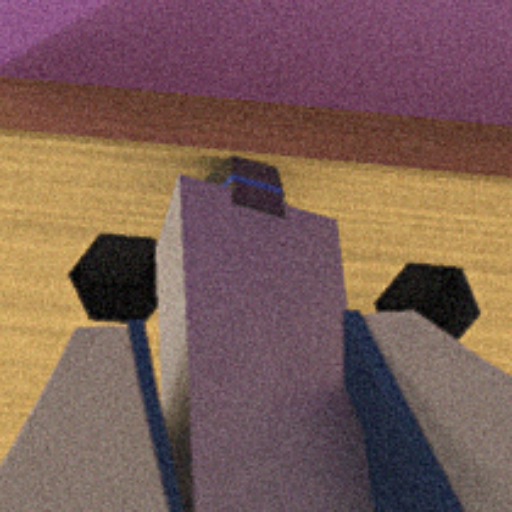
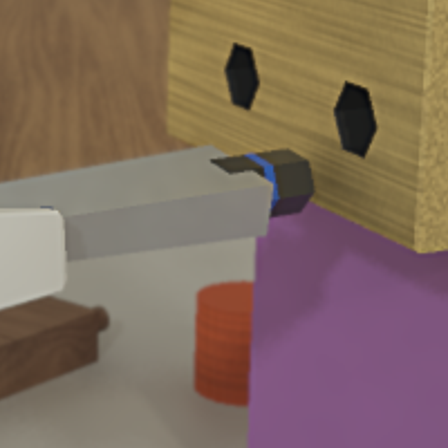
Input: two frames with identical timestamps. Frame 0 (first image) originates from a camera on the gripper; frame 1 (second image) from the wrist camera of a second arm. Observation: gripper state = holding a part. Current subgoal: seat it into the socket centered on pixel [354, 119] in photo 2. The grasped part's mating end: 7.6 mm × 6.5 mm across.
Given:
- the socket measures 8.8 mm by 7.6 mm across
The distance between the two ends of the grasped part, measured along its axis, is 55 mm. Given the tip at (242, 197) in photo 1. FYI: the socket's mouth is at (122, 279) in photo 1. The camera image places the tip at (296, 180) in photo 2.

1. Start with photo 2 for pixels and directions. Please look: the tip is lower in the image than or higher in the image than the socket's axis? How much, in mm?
Lower, 6.1 mm

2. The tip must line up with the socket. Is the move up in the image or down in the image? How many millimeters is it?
Up, 6.1 mm

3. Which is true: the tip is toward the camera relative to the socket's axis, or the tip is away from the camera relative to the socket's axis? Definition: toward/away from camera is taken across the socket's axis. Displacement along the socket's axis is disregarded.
Away

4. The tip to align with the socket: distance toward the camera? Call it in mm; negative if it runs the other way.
10.6

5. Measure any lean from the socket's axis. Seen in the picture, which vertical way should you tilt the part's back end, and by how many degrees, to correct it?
Up, 2°

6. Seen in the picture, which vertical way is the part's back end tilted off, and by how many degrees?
Down, 2°

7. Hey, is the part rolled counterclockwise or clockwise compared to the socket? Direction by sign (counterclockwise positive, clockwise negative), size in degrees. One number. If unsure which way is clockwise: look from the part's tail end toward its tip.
-9

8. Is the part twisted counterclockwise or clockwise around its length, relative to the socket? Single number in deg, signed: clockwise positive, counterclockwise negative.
9

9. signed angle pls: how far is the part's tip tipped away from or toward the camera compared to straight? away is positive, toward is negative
+7°
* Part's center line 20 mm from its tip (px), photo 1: (250, 297)
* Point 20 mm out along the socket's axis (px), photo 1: (142, 395)
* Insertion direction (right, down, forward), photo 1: [0.01, -0.23, 0.97]
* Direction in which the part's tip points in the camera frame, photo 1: [0.13, -0.21, 0.97]
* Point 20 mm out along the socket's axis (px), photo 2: (193, 134)
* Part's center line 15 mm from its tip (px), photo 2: (188, 197)
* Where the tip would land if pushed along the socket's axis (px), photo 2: (310, 178)
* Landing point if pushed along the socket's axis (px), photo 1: (239, 188)

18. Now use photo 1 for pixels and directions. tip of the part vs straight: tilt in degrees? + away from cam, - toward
+3°
